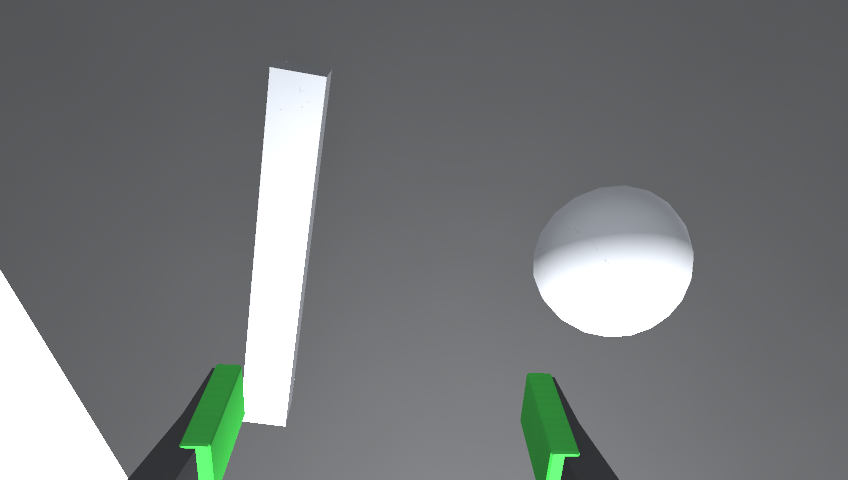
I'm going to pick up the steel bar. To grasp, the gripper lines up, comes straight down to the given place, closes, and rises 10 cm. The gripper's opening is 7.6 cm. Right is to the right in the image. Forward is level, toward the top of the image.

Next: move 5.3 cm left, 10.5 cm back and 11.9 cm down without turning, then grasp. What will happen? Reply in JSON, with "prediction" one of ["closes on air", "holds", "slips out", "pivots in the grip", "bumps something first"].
{"prediction": "pivots in the grip"}
